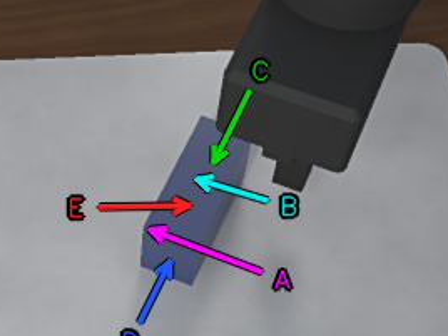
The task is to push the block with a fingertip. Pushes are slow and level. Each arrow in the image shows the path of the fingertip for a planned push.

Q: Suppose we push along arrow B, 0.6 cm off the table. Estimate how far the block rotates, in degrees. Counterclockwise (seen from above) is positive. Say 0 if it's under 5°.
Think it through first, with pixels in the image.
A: The push goes from (266, 200) to (197, 179).
In the image, it goes mostly left.
The center of mass is at (196, 199). Projected to the push's height, it's at (194, 213).
The push's line passes above the center of mass.
Pushing left, above the center of mass, turns it counterclockwise.
Answer: 35
